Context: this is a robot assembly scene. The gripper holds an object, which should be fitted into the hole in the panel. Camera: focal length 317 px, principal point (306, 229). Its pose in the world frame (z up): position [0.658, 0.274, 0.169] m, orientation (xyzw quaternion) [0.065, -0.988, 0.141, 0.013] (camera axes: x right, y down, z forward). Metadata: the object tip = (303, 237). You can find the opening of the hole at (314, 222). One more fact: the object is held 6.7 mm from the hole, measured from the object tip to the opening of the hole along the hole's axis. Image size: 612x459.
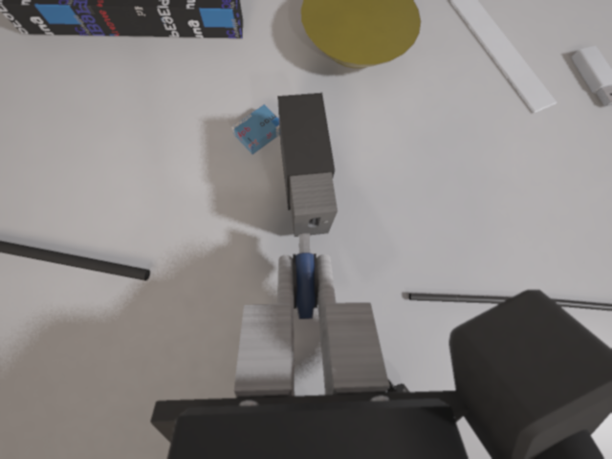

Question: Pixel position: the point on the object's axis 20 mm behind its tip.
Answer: (304, 282)
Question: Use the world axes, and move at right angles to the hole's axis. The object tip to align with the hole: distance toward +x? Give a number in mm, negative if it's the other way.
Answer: -6
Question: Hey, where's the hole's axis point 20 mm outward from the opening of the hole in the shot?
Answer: (320, 265)
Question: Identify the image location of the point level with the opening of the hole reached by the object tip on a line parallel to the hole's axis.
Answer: (302, 223)
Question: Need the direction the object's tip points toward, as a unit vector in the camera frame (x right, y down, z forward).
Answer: [-0.02, -0.96, 0.28]
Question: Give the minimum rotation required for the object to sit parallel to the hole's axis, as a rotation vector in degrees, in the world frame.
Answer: [0, 0, 6]
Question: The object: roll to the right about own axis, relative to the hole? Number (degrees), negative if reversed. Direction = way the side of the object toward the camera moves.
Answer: 0
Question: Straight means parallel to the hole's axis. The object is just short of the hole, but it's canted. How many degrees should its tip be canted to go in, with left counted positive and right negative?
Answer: +6°
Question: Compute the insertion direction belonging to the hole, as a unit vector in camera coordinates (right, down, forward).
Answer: [-0.12, -0.95, 0.27]
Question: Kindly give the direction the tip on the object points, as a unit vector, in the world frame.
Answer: [0.15, -0.99, 0.00]
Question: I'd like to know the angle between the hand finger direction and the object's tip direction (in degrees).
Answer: 31
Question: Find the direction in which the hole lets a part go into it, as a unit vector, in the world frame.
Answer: [0.25, -0.97, 0.00]
